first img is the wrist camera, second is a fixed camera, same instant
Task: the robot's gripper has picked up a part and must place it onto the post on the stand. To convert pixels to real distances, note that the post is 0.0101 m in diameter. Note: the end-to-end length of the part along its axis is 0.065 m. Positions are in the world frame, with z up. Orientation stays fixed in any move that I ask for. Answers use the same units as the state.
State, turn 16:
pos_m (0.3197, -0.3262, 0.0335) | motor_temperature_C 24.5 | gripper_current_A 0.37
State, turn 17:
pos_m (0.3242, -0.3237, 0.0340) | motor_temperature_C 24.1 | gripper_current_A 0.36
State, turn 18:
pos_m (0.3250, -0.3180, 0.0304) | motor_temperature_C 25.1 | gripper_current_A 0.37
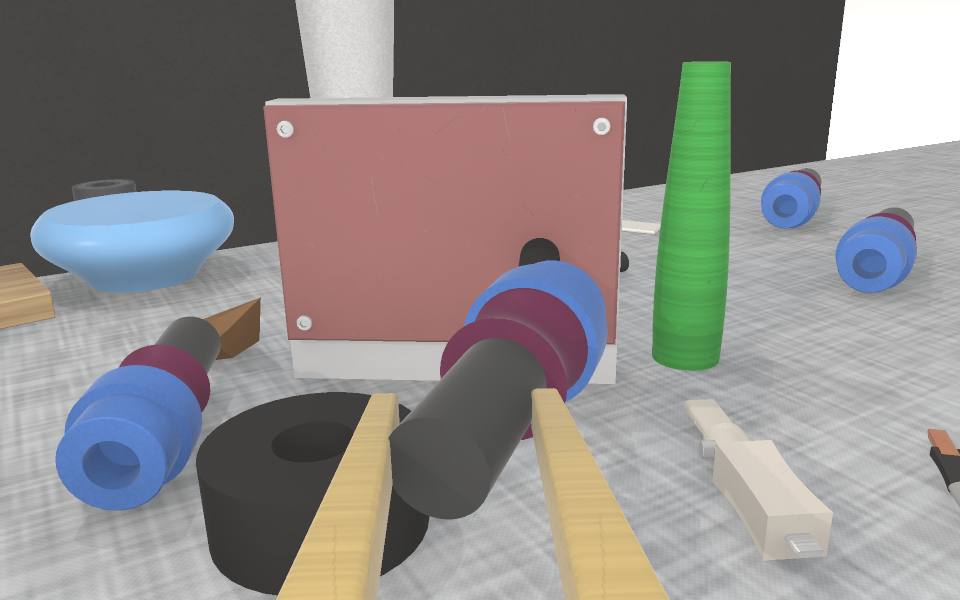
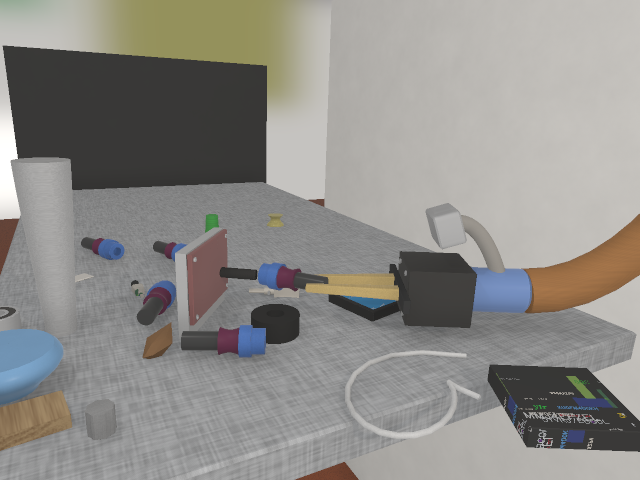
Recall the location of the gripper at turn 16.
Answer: (0.3197, -0.3262, 0.0335)

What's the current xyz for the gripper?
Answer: (0.3250, -0.3180, 0.0304)
